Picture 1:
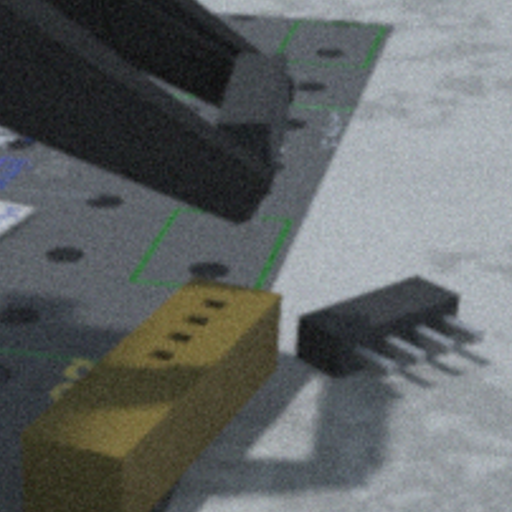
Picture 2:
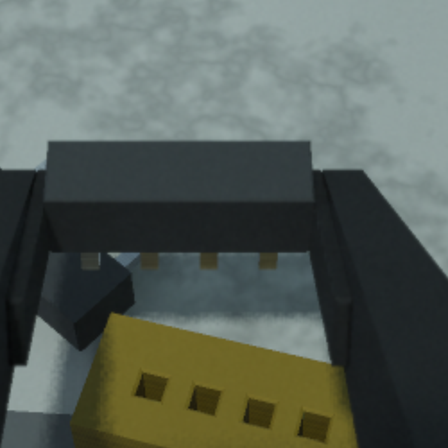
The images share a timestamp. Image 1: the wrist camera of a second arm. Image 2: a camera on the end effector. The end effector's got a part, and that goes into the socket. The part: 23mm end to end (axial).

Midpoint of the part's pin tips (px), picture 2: (179, 261)
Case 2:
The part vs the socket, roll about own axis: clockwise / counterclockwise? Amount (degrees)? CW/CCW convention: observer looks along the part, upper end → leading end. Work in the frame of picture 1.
16 degrees counterclockwise
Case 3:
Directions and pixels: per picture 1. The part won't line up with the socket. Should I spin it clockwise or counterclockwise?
Spin it 16° clockwise.
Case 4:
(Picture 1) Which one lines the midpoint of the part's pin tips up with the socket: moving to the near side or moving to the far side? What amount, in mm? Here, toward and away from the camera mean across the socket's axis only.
5.5 mm to the near side
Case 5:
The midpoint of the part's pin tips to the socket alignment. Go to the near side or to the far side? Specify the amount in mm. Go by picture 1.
5.5 mm to the near side
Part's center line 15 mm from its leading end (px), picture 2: (179, 202)
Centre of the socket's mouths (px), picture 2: (231, 404)
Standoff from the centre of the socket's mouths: 20.9 mm
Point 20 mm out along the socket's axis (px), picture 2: (229, 330)
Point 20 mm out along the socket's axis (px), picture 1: (192, 224)
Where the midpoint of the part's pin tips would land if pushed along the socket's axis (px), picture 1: (249, 316)
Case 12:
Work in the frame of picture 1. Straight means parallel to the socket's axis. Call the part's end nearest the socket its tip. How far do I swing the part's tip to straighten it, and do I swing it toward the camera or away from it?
2°, toward the camera
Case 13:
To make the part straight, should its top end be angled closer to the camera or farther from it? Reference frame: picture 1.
It should be angled farther from the camera.
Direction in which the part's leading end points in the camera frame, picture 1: [0.09, 0.79, 0.61]
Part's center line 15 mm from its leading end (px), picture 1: (253, 128)
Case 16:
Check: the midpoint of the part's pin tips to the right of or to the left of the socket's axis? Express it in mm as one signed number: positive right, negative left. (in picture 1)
11.1
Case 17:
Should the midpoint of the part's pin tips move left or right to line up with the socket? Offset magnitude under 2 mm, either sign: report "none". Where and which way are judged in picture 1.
Left
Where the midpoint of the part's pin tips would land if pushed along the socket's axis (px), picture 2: (185, 341)
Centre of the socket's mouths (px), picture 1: (189, 327)
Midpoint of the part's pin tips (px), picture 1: (255, 209)
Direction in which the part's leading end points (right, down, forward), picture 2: [0.00, 0.62, 0.79]
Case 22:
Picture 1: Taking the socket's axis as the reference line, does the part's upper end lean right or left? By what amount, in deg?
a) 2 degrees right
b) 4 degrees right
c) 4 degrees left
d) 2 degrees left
c
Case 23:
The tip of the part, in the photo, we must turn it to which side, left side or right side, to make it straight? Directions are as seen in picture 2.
right
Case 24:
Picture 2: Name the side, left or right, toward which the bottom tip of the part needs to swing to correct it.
right
